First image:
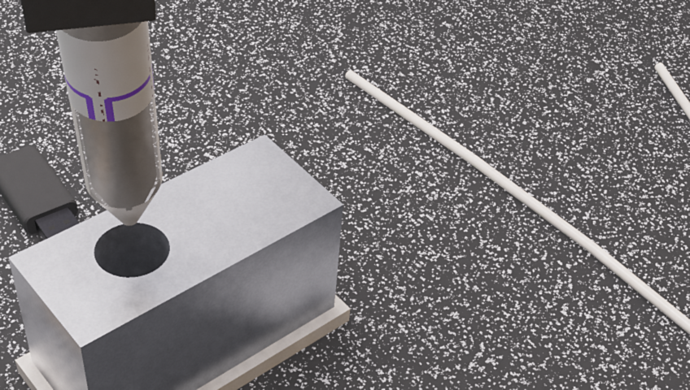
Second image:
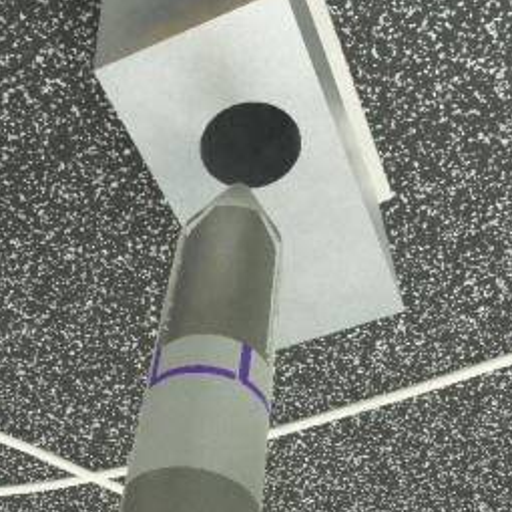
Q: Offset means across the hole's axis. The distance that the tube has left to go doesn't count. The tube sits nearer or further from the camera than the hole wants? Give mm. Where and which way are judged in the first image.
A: Nearer, 2.9 mm.

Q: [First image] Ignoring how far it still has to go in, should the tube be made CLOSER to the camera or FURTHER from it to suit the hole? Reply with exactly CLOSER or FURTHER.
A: FURTHER

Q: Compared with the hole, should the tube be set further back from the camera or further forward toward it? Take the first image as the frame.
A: Further back

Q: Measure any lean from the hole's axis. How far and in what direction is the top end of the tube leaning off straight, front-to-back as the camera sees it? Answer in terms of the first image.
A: 8.0° toward the camera

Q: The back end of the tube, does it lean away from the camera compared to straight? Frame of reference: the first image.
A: No
